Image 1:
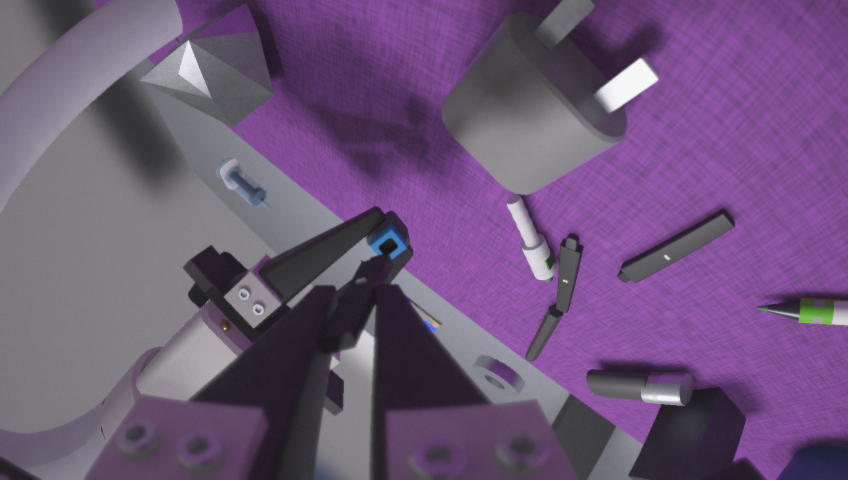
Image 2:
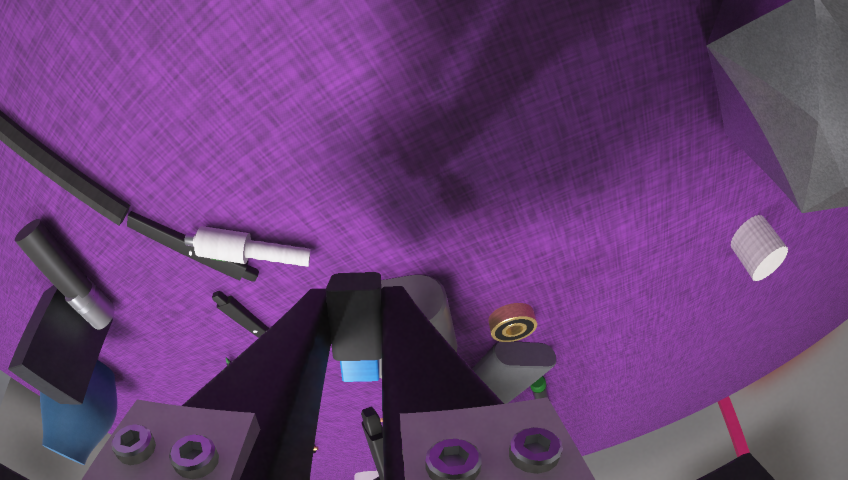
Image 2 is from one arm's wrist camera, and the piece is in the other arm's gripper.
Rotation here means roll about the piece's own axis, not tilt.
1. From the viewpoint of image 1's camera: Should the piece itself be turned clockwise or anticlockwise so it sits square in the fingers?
Clockwise
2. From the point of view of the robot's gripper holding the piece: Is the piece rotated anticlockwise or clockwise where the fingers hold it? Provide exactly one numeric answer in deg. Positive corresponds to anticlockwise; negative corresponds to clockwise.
18
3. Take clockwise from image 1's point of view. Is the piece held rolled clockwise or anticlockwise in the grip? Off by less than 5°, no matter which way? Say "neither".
Anticlockwise
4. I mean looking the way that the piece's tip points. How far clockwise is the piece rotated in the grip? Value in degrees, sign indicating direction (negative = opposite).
-18
